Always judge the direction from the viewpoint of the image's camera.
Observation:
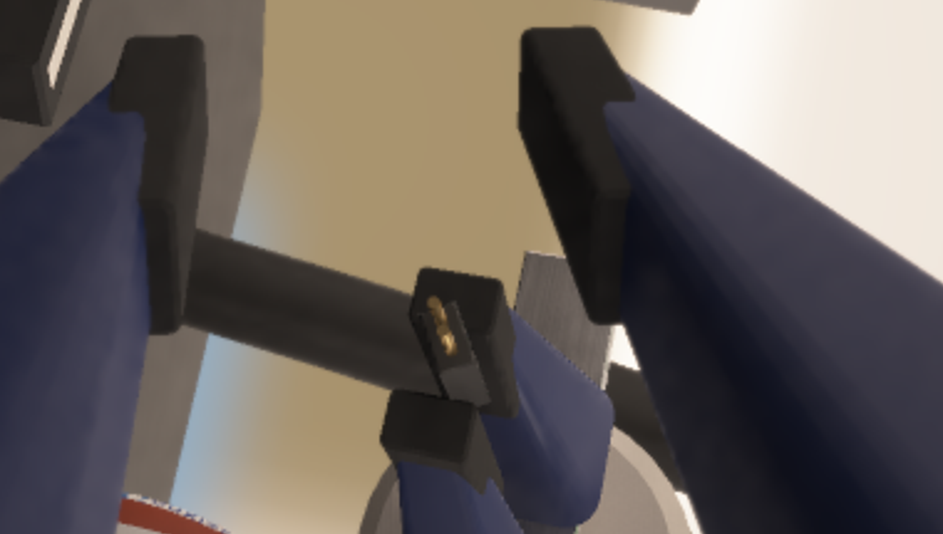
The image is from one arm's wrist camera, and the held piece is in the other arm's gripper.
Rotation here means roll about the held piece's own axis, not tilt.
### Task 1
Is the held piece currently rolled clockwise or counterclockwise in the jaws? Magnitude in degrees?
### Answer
counterclockwise, 30 degrees
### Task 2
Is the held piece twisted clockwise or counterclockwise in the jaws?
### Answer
counterclockwise
